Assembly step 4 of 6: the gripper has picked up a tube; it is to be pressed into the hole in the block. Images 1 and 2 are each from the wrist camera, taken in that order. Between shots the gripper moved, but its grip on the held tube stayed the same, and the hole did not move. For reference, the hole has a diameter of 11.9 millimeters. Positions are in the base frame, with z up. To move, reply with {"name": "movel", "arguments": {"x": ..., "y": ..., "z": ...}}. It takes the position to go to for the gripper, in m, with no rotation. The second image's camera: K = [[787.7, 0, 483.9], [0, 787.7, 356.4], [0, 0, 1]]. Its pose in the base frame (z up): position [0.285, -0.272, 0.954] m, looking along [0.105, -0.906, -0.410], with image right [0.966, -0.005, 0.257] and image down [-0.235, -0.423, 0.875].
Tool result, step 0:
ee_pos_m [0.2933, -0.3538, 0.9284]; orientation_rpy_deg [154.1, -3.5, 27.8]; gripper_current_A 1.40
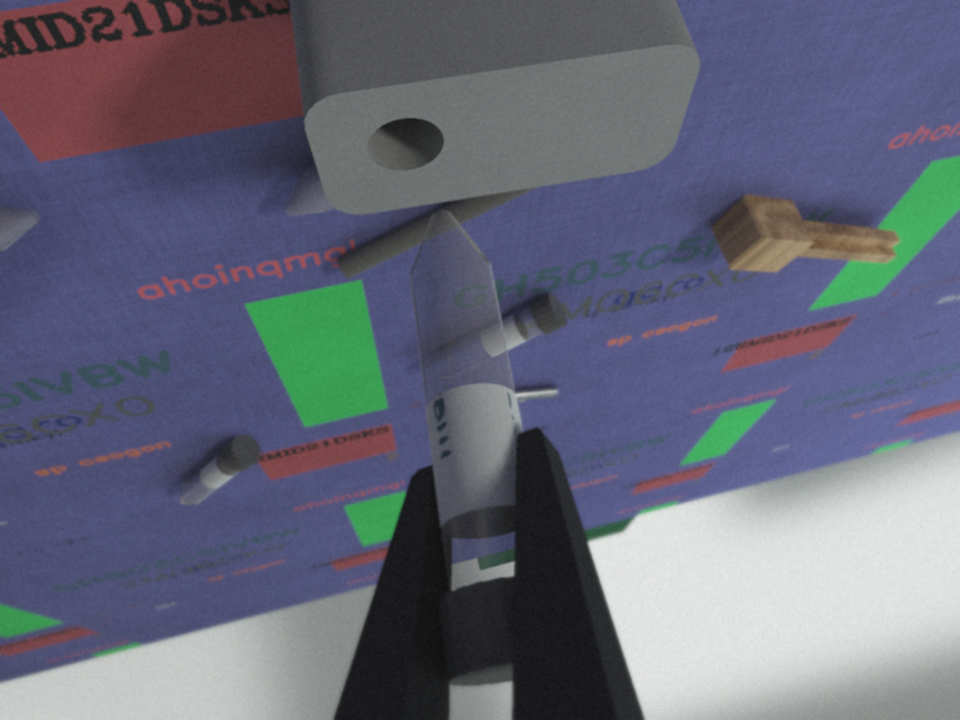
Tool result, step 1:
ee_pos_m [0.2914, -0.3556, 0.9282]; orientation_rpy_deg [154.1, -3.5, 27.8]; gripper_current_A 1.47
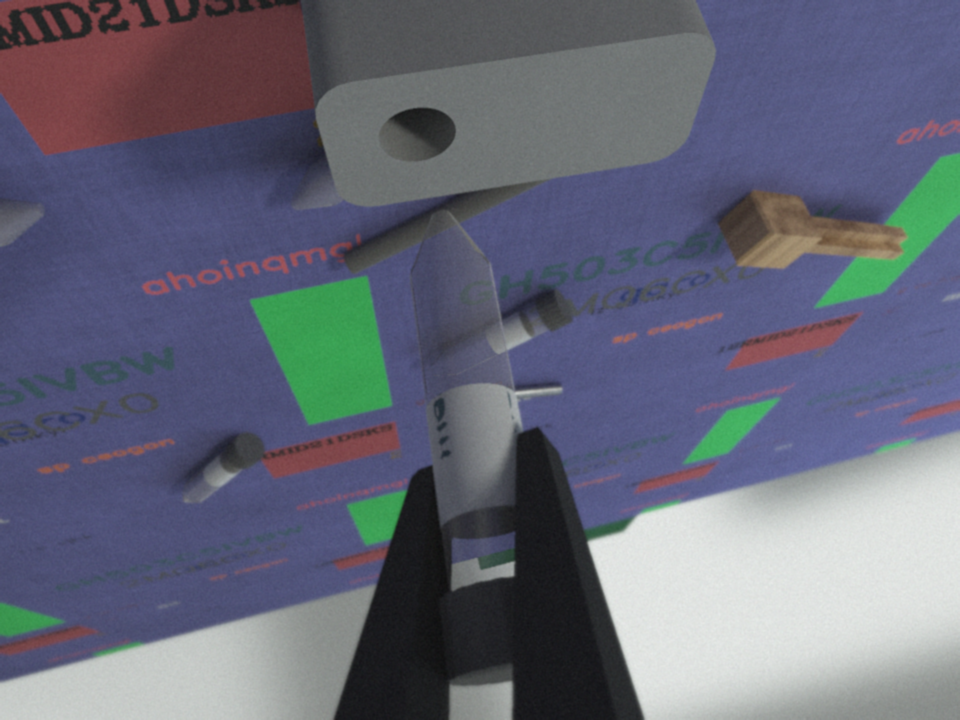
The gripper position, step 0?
[0.2933, -0.3538, 0.9284]
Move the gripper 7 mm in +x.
{"name": "movel", "arguments": {"x": 0.2984, "y": -0.3556, "z": 0.9282}}
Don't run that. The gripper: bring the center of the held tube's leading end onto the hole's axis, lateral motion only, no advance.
{"name": "movel", "arguments": {"x": 0.2908, "y": -0.3649, "z": 0.9282}}
